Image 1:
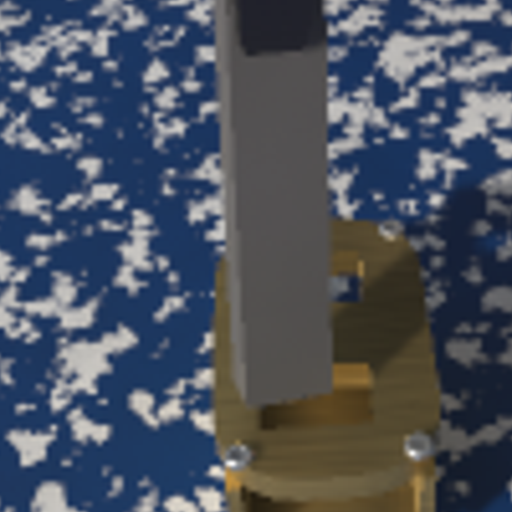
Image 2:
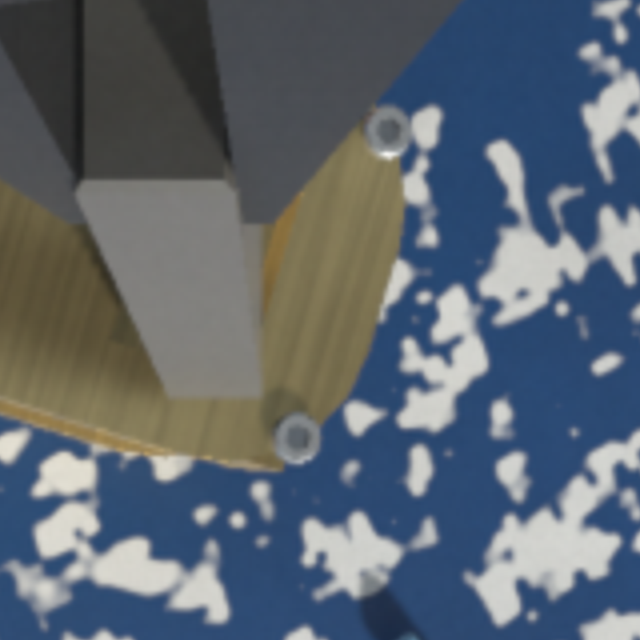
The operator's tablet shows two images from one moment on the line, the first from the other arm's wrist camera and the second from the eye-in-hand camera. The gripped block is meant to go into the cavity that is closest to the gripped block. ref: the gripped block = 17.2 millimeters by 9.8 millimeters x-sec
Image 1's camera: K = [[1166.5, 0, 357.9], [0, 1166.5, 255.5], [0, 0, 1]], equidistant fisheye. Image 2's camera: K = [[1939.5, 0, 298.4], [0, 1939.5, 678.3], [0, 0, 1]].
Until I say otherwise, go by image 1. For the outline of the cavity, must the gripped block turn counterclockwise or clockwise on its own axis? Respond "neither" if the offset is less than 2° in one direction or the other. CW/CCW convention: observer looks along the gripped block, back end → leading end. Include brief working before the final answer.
Across its leading end, its midline runs from (243, 397) to (321, 383)
Matched to the cavity, that would run from (242, 391) to (323, 388)
So it's rolled about 16° counterclockwise
Answer: clockwise
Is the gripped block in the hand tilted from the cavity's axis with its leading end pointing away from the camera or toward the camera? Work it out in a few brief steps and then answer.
If it were straight, the gripped block would be seen about 40° from end-on
It's seen about 58° from end-on
Its back end leans 58 - 40 = 18° away from the camera, so its leading end points toward the camera
Answer: toward
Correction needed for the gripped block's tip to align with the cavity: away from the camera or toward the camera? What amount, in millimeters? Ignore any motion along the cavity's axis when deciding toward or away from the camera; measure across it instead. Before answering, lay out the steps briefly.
Image 1: leading end at (283, 390), cavity at (314, 395)
Image 2: leading end at (215, 316), cavity at (208, 259)
Let g be the gap along the axis, d the offset away from image 1's camera, and s the offset to the right in image 1
s ≈ -6.1 mm
In image 1 it looks 1.5 mm out along the axis: 0.63 g + 0.78 d + 0.02 s = 1.5
In image 2 it looks -1.1 mm out along the axis: 0.26 g - 0.81 d + 0.53 s = -1.1
Solving: g = 4.2 mm, d = -1.3 mm
Answer: away, 1.3 mm
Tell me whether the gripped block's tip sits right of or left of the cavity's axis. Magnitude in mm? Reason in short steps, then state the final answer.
Leading end at (283, 390), cavity at (314, 395)
Gap along the axis ≈ 4.1 mm
Pushed straight in, it lands at (284, 403)
Its miss has a component of 30.5 px left
Scale that way ≈ 5.01 px/mm
Offset = 30.5 / 5.01 = 6.1 mm
Answer: left, 6.1 mm
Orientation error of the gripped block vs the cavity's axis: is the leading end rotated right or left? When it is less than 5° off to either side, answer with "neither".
neither
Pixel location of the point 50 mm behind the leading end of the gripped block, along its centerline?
(273, 150)
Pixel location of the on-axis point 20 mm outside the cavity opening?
(309, 328)
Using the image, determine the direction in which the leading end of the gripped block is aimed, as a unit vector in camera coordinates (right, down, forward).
[0.01, 0.90, 0.43]
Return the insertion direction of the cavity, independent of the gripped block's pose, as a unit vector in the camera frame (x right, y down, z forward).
[0.02, 0.72, 0.70]
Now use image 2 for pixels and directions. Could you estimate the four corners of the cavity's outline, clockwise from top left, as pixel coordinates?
(171, 130), (305, 181), (245, 385), (109, 340)
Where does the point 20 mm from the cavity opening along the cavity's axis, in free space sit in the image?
(259, 243)
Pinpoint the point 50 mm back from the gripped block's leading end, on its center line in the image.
(188, 199)
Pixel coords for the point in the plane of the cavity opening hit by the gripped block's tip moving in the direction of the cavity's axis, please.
(205, 318)
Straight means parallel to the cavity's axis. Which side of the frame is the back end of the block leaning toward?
Left
